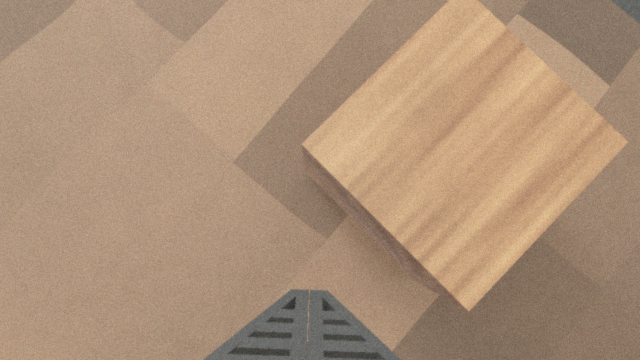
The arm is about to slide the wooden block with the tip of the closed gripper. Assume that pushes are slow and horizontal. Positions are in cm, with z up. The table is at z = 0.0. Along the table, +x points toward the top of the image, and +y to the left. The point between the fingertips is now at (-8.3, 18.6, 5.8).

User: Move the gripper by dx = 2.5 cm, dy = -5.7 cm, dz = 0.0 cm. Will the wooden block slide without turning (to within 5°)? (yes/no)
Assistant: no

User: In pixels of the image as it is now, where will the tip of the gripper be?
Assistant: (510, 209)

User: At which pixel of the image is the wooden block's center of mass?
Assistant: (433, 159)

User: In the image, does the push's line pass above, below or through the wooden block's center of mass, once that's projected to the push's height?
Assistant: Below it

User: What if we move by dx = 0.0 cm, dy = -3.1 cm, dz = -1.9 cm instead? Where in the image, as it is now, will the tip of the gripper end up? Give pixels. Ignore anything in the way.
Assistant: (407, 288)

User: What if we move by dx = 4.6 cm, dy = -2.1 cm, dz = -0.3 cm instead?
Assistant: (381, 136)

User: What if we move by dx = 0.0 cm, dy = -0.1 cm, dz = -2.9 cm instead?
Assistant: (311, 284)

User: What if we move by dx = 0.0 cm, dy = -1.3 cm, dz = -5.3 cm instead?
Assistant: (343, 275)

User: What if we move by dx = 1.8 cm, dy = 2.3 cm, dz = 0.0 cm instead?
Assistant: (227, 232)

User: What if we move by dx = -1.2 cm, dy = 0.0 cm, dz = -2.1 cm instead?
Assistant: (309, 326)
